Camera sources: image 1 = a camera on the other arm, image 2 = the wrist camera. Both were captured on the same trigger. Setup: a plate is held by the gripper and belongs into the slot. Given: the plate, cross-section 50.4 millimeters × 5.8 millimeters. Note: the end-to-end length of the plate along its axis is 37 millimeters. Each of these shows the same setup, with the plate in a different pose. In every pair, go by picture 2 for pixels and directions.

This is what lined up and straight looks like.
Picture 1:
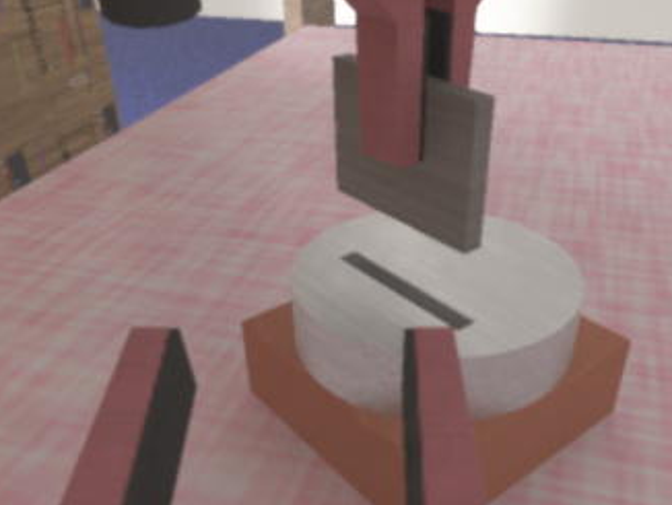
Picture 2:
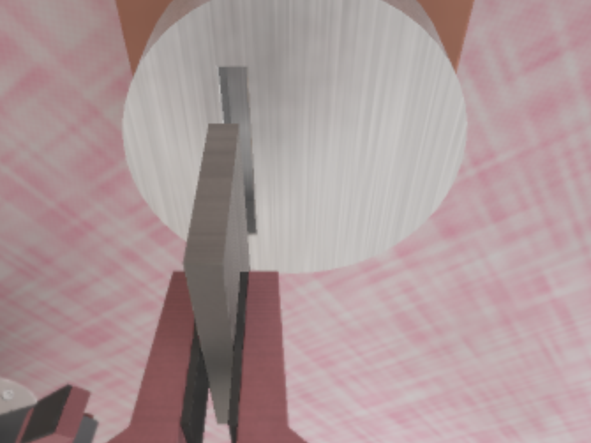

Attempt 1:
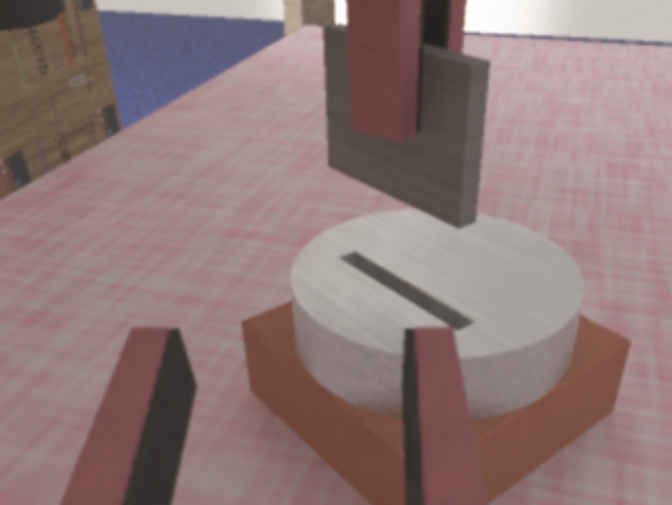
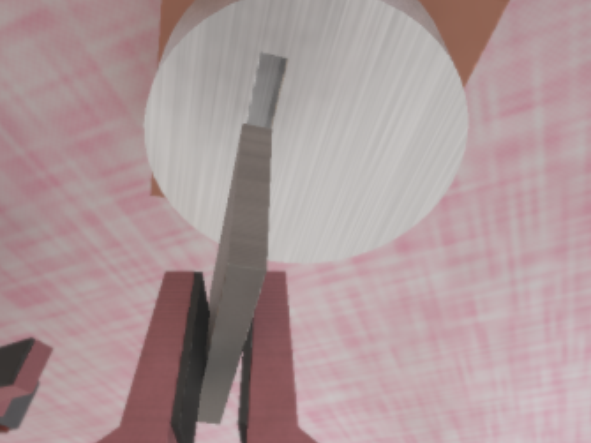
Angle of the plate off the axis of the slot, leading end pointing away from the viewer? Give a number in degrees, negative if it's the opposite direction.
0

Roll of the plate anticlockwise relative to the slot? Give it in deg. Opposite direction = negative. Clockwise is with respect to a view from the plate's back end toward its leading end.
0
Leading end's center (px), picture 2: (236, 220)
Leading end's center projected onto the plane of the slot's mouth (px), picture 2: (244, 145)

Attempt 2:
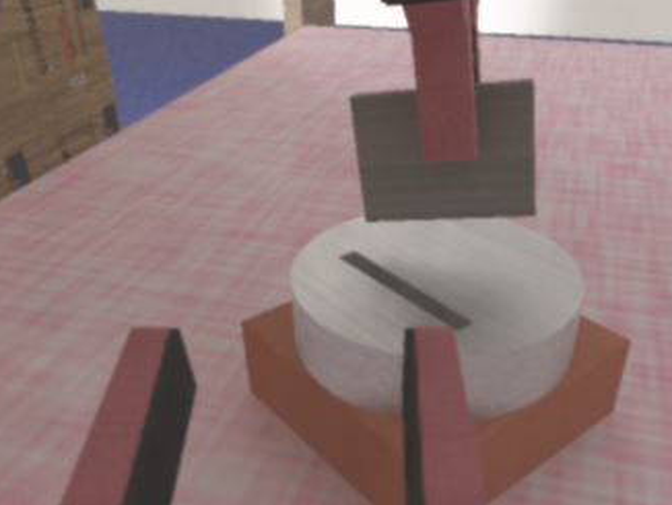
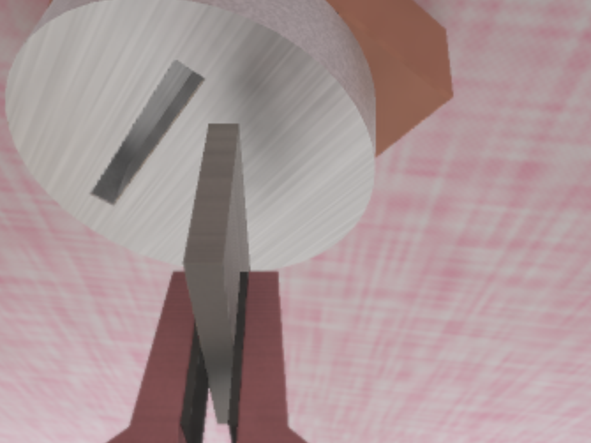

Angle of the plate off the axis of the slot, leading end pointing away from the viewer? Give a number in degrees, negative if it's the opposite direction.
10

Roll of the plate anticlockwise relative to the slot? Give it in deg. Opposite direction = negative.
36
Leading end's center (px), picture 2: (233, 220)
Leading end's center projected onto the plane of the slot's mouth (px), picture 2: (242, 180)

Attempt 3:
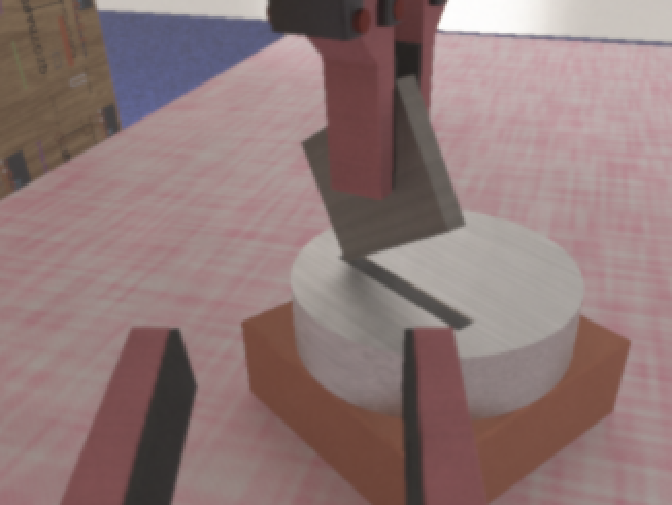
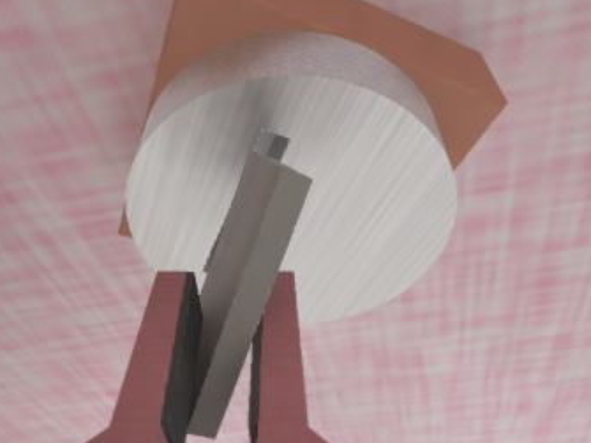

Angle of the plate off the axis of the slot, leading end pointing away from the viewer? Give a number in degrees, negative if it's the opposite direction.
32

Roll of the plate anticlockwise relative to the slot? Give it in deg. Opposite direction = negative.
-2
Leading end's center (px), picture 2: (226, 255)
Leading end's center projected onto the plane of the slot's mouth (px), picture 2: (230, 215)
